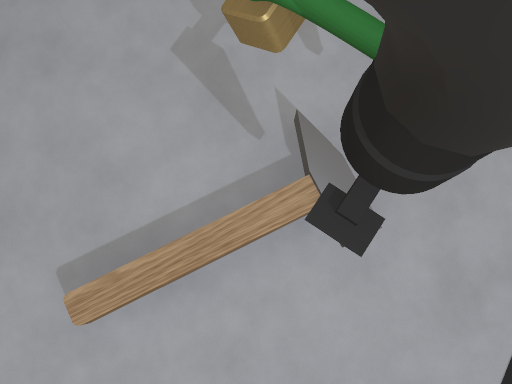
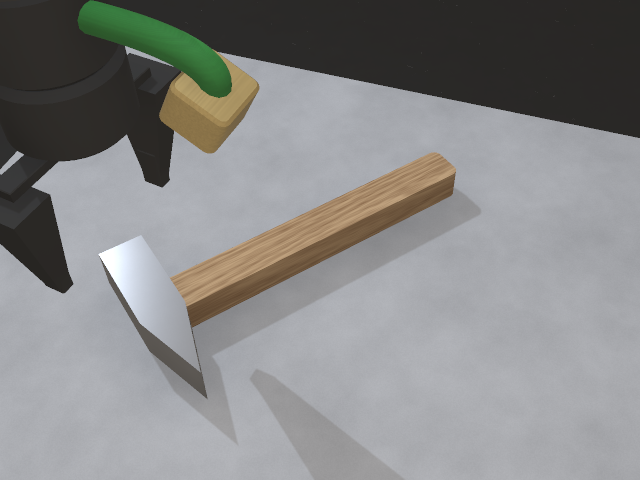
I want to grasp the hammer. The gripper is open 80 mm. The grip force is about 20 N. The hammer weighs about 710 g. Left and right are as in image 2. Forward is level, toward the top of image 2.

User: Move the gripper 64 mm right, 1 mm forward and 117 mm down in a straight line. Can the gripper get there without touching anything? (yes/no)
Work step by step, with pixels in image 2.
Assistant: Path of the gripper's tip: (111, 229) to (245, 343)
Height above the table: 86 mm to -31 mm
After 73 mm, a finger hits the hammer at (239, 248).
Answer: no
